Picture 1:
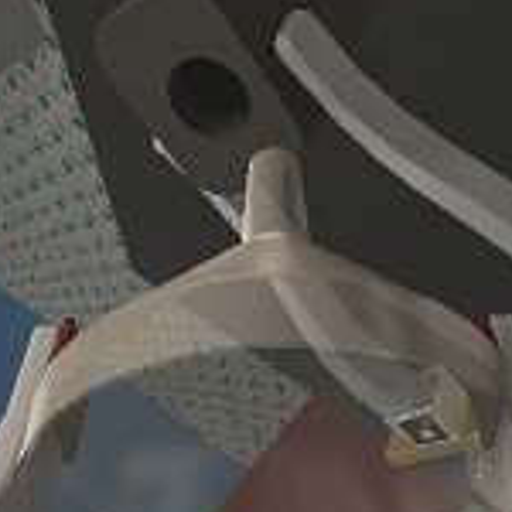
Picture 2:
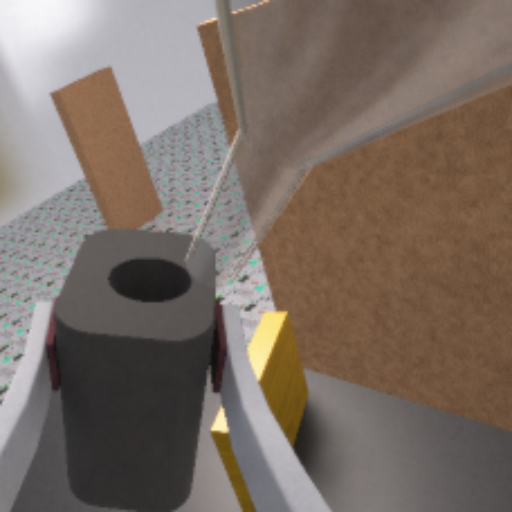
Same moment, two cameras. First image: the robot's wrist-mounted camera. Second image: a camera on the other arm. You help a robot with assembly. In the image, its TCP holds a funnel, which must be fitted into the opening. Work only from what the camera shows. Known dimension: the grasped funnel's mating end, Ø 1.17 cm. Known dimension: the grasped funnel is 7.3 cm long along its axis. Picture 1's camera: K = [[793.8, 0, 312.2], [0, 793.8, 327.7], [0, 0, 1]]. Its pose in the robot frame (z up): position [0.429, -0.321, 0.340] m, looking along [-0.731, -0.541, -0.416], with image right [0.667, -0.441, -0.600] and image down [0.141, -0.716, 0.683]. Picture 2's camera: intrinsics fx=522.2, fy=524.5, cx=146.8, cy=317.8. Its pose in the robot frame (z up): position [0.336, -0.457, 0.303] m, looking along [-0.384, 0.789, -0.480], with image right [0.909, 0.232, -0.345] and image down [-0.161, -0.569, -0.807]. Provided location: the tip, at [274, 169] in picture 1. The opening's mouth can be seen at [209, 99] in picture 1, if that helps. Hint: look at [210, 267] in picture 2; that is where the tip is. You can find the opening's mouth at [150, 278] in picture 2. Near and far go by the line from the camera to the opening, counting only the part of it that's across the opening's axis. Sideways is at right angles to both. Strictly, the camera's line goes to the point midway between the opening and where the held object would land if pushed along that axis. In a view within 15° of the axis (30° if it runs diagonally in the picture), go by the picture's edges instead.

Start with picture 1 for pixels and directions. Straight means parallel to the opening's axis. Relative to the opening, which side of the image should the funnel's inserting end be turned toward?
Right
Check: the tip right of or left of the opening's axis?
right
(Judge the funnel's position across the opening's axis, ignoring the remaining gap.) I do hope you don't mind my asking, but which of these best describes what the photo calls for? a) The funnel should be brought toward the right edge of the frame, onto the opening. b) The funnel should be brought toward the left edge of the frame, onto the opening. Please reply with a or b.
b
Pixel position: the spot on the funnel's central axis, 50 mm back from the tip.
[279, 373]
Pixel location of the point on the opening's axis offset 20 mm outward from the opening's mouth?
[166, 154]
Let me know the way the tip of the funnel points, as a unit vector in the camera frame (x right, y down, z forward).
[-0.05, -0.72, 0.69]
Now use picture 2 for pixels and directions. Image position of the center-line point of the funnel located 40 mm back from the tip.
[336, 34]
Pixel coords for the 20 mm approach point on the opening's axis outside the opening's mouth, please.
[154, 188]
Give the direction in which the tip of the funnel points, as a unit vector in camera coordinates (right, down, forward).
[-0.28, 0.61, 0.74]
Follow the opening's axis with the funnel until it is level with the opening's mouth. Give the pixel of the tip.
[203, 323]
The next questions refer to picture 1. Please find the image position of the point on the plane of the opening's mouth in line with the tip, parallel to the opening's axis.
[294, 135]
